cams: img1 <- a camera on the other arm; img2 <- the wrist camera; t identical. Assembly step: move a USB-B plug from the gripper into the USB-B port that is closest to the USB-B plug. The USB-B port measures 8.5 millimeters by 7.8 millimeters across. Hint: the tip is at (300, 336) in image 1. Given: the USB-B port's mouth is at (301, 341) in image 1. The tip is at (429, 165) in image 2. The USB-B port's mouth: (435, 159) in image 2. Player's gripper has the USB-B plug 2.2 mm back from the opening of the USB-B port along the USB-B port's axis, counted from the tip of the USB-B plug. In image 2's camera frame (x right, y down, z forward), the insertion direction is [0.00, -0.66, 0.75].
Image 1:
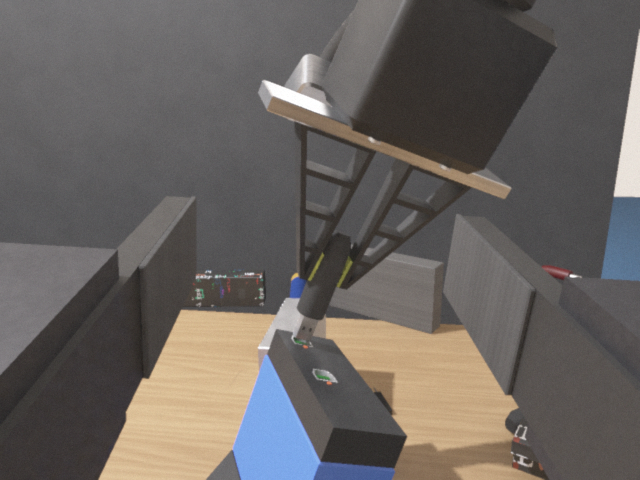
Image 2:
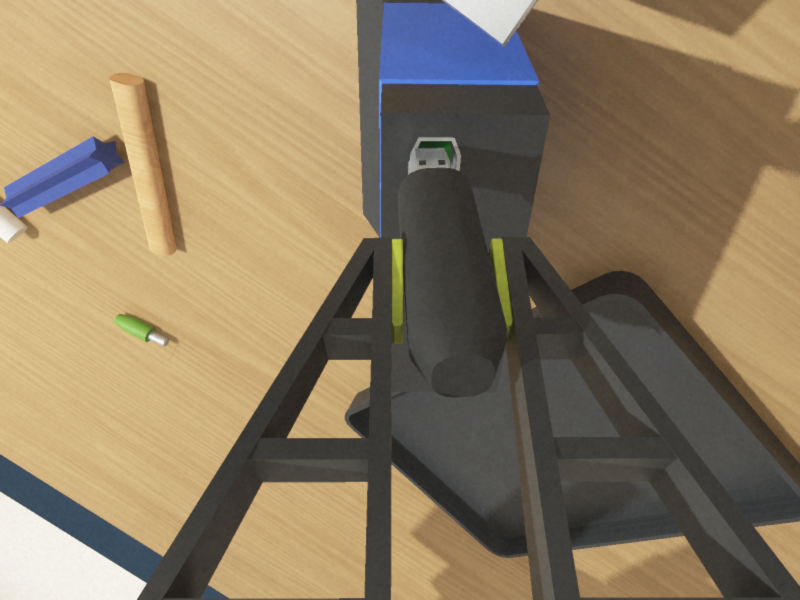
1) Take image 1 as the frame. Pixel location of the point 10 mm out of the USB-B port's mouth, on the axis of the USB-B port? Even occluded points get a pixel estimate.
(308, 322)

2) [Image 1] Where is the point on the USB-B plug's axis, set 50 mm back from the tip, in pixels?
(338, 240)

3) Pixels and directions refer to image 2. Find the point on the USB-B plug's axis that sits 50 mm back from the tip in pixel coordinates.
(459, 354)

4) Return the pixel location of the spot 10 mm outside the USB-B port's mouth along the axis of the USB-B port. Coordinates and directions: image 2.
(437, 185)

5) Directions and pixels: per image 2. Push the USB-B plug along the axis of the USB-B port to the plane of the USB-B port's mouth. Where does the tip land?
(428, 159)

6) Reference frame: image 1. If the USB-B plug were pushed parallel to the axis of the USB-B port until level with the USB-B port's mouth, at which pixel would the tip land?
(298, 340)

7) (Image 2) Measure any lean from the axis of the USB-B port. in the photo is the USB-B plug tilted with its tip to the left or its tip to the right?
left

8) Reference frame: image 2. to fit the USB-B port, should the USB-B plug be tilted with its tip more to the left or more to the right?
right

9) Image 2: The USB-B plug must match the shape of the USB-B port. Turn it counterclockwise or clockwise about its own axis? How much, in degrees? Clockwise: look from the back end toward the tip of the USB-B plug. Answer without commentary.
Clockwise, 1°

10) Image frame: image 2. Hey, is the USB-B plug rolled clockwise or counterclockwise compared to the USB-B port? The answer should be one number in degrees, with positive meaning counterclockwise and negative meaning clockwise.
1

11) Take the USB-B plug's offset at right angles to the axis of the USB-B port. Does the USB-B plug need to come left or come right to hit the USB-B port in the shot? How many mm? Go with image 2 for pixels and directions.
Right, 1.3 mm

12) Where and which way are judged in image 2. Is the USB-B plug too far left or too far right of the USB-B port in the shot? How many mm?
Left, 1.3 mm
